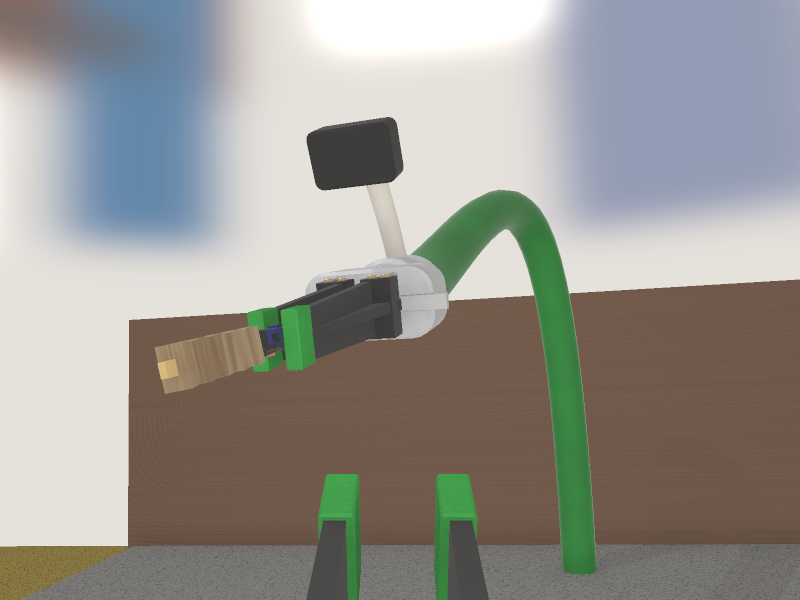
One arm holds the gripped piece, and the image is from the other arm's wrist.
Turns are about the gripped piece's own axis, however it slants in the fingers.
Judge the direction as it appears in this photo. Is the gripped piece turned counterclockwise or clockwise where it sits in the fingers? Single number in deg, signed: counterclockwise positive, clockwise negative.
7.9

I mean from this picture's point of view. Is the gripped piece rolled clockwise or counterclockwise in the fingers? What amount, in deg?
Counterclockwise, 7.9°
